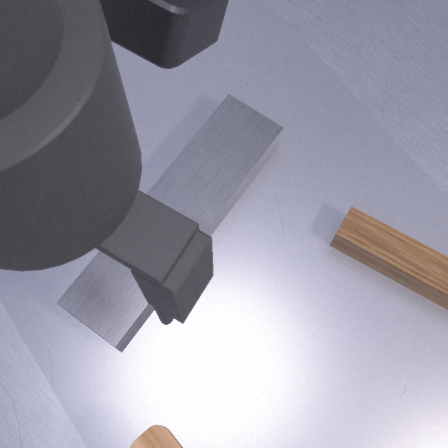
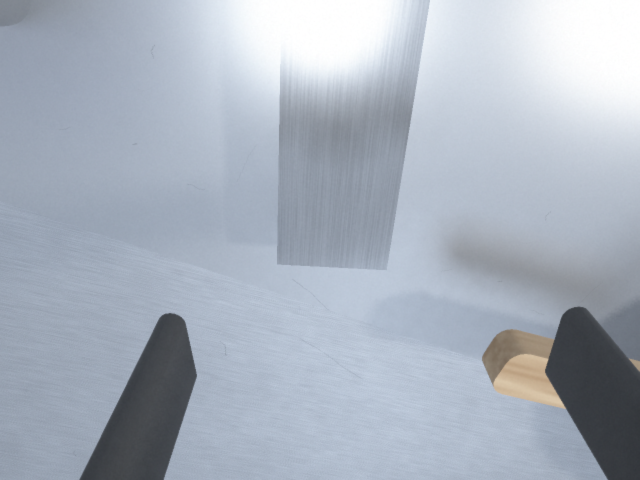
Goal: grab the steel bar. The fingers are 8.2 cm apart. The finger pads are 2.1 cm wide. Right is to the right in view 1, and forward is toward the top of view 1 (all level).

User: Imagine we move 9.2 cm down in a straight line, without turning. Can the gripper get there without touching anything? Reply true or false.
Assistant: true
